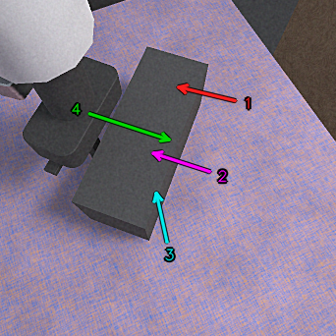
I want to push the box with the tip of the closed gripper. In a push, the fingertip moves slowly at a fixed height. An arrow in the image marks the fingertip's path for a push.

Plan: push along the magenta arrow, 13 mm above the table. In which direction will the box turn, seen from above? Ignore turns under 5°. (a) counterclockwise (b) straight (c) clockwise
b
